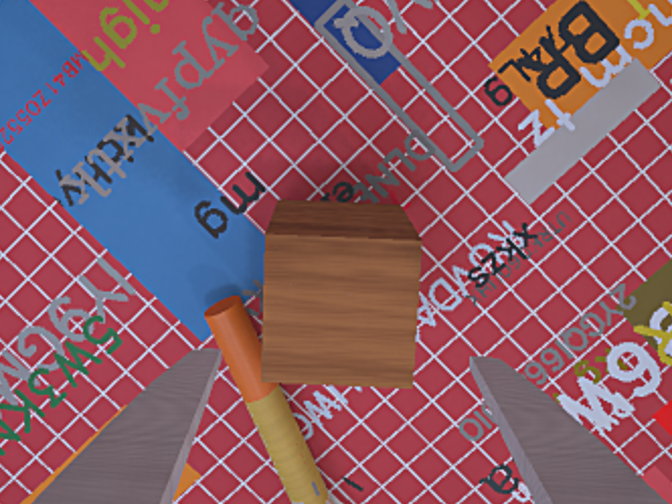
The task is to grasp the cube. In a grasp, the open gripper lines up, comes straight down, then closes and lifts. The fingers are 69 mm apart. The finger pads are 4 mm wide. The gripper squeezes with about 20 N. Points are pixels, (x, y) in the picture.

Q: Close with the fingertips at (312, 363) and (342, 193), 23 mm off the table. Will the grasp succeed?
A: Yes
